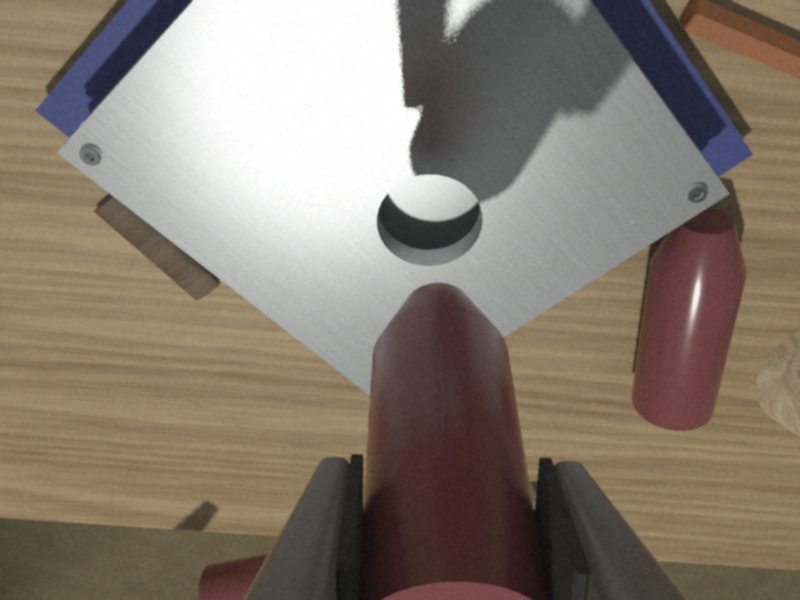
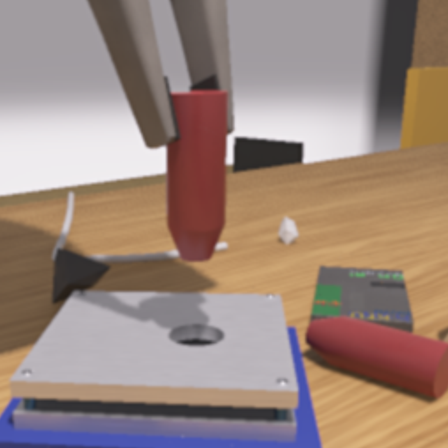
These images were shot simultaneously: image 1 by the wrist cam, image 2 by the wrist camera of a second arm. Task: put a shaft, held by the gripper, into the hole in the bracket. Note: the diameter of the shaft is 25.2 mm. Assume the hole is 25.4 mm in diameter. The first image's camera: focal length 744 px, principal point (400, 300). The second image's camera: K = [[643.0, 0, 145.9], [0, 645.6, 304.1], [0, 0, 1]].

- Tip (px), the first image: (437, 309)
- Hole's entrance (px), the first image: (429, 222)
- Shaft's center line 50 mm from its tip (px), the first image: (448, 520)
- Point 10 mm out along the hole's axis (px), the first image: (430, 245)
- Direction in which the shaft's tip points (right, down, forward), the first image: [0.01, -0.61, 0.79]
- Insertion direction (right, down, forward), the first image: [0.01, -0.61, 0.79]
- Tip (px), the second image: (195, 257)
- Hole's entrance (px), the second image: (196, 334)
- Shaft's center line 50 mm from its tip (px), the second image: (196, 138)
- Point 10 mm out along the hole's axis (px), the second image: (196, 313)
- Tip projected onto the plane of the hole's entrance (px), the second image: (196, 333)
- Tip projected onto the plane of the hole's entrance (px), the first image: (433, 218)
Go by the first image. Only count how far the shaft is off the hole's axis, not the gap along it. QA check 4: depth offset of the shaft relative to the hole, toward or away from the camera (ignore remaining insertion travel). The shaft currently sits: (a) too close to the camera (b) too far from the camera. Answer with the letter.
a
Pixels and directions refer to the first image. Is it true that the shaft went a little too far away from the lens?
No
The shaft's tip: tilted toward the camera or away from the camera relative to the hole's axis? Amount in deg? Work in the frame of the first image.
0 degrees
